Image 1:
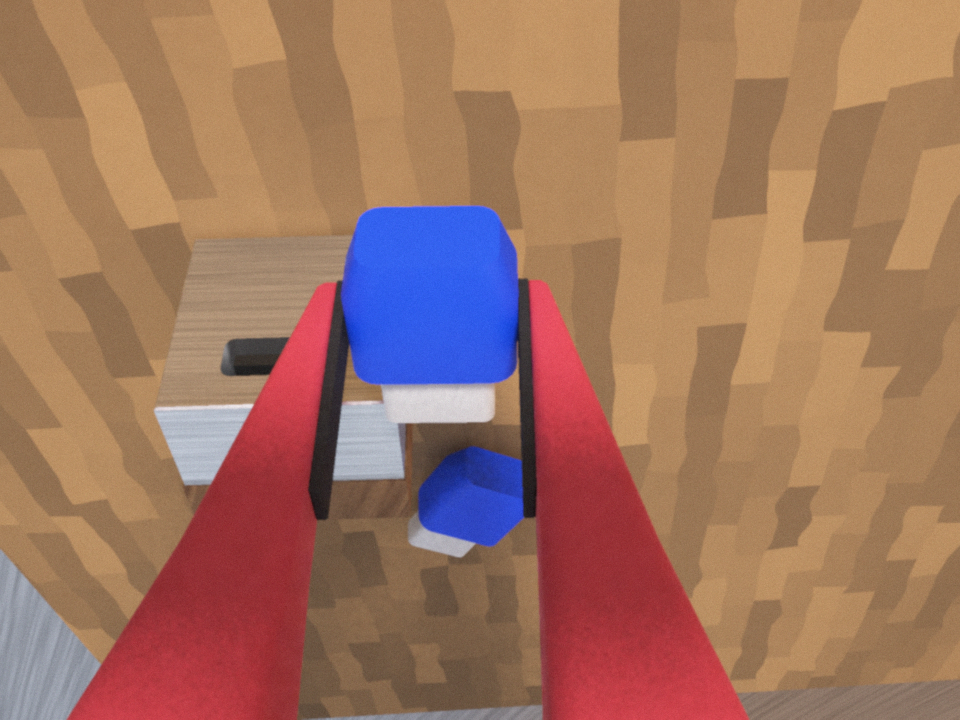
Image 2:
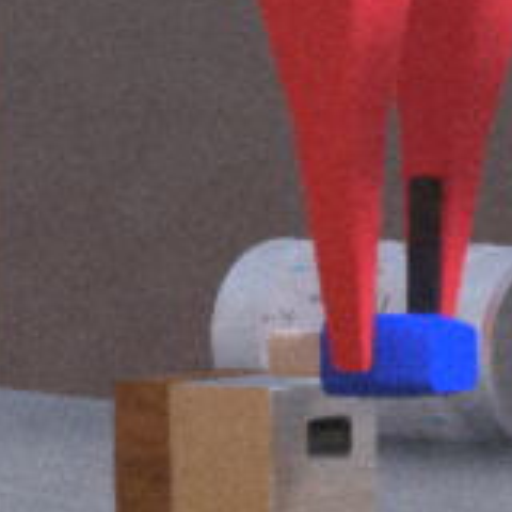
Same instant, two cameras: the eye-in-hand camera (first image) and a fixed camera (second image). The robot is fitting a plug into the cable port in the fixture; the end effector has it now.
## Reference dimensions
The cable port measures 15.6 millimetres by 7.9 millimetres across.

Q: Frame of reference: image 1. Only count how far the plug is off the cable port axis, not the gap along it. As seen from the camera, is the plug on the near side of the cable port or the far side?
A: near
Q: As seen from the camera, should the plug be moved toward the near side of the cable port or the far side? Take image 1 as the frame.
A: far
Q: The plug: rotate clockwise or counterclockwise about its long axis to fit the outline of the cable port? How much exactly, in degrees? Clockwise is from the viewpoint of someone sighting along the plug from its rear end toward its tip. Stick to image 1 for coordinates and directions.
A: counterclockwise, 2°
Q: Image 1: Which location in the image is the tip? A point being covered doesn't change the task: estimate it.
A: (440, 402)
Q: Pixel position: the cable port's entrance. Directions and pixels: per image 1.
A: (272, 355)
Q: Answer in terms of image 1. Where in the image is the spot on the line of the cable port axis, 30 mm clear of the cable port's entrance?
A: (233, 207)
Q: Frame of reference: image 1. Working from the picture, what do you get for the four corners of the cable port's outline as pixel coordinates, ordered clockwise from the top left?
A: (225, 338), (323, 336), (319, 373), (218, 376)
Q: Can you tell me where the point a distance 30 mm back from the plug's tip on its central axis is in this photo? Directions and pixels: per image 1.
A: (427, 241)
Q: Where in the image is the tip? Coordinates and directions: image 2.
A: (289, 352)
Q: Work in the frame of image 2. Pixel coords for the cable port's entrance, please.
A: (329, 439)
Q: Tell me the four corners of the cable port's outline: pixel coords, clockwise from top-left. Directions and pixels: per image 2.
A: (306, 419), (351, 413), (351, 458), (306, 465)
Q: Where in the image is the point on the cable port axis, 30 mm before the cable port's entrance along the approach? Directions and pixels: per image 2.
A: (483, 446)
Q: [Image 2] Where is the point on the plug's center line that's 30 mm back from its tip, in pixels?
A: (450, 357)
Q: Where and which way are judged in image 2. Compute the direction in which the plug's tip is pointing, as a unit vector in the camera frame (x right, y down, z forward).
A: [-0.88, -0.05, 0.47]
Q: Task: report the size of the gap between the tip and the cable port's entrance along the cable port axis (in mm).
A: 7.8 mm
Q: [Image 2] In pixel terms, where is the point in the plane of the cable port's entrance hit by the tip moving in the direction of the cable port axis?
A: (249, 351)
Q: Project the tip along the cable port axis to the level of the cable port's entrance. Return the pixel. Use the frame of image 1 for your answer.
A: (442, 435)
